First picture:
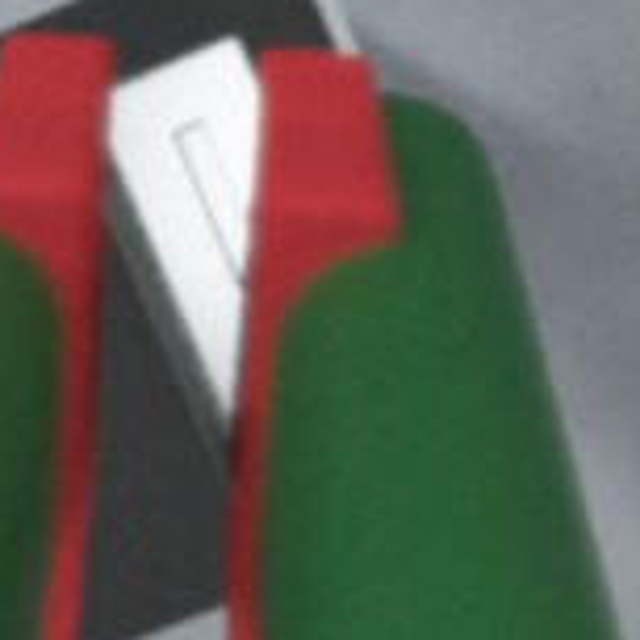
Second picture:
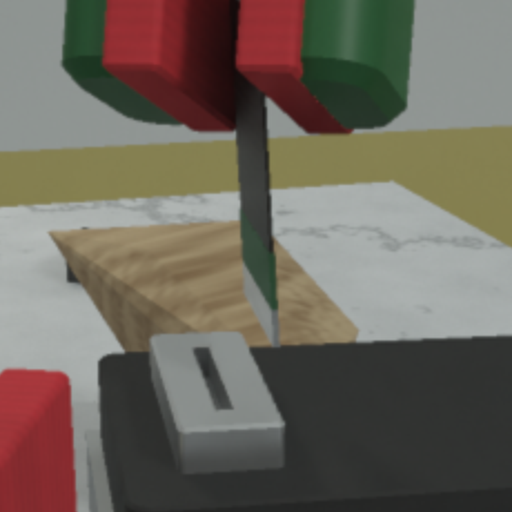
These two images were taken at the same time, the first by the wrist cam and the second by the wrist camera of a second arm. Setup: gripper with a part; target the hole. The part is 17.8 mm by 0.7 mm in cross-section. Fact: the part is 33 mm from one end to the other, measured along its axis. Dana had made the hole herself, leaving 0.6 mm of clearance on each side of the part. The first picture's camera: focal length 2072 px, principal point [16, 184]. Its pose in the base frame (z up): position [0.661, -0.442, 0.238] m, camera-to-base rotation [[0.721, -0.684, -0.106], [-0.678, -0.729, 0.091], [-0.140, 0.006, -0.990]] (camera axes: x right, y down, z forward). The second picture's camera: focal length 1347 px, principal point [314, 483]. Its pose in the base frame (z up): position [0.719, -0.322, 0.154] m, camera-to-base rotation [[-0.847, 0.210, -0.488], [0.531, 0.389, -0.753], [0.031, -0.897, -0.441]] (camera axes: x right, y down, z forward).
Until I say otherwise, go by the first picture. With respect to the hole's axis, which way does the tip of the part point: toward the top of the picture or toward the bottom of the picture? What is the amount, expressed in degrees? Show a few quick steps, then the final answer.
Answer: Tip at [167, 307]
30 mm back along its center line: [164, 332]
If it were straight, that would be at [126, 346]
The difference has a component of 14.4 px toward the top of the picture
At about 20.13 px/mm, that's 14.4 / 20.13 = 0.7 mm
Its tail end leans asin(0.7 / 30) = 1° that way, so its tip points toward the bottom of the picture
Answer: Down, 1°
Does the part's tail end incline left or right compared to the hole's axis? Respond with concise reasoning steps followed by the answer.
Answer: Tip at [167, 307]
30 mm back along its center line: [164, 332]
If it were straight, that would be at [126, 346]
The difference has a component of 38.3 px right
At about 20.12 px/mm, that's 38.3 / 20.12 = 1.9 mm
Its tail end leans asin(1.9 / 30) = 4° that way, so its tip points left
Answer: Right
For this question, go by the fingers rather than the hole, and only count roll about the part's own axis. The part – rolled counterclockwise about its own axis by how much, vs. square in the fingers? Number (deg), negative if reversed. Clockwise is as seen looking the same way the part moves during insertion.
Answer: 27
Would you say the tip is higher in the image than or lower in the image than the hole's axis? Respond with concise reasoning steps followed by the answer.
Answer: Tip at [167, 307], hole at [244, 258]
Gap along the axis ≈ 5.9 mm
Pushed straight in, it lands at [173, 301]
Its miss has a component of 43.9 px toward the bottom of the picture
Scale that way ≈ 14.98 px/mm
Offset = 43.9 / 14.98 = 2.9 mm
Answer: Lower
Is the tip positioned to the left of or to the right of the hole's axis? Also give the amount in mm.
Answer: Left, 4.7 mm
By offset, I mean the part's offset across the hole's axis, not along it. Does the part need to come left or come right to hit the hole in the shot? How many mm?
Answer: Right, 4.7 mm
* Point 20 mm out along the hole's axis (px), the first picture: [233, 272]
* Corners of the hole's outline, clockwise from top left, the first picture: [175, 133], [200, 122], [313, 383], [287, 394]
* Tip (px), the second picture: [261, 318]
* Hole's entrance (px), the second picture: [212, 375]
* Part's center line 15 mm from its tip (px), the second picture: [253, 182]
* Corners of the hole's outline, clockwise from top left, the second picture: [192, 345], [208, 344], [234, 408], [216, 409]
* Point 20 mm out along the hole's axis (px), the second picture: [212, 193]
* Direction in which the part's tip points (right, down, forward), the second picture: [0.04, 0.89, 0.45]
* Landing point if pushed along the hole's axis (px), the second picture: [260, 369]
